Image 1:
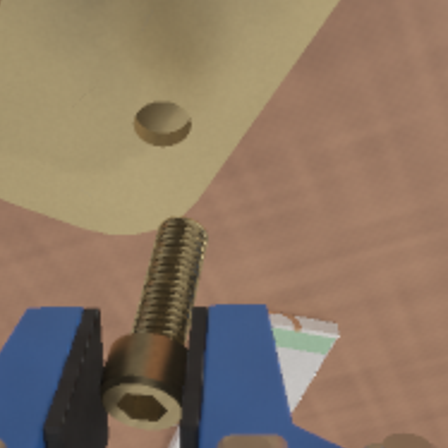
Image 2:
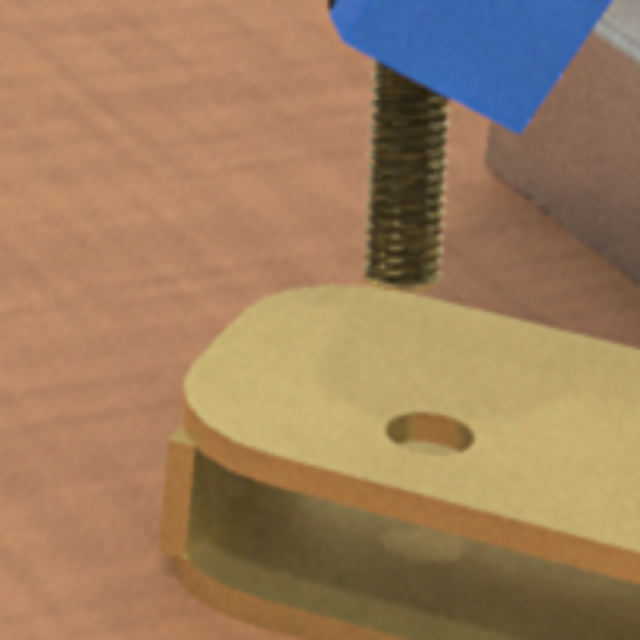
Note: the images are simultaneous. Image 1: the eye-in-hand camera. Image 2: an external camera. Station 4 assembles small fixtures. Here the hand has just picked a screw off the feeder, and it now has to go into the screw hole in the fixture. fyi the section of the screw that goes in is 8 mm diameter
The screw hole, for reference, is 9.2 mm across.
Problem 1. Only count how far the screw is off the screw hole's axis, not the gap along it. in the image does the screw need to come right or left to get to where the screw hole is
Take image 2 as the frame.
right
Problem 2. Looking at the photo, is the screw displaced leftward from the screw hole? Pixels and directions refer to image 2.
Yes
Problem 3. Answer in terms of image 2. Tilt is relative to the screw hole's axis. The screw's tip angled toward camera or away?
toward
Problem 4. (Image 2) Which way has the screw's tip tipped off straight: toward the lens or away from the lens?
Toward the lens, by 9°.
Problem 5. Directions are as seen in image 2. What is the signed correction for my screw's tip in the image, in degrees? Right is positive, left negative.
-4°
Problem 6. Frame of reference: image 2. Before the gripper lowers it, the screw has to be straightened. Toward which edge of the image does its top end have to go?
Right
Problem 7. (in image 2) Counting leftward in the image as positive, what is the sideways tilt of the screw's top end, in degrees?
4°
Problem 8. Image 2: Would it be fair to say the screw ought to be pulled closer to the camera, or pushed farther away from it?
pushed
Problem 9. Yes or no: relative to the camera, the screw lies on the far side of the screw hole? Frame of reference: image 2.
No
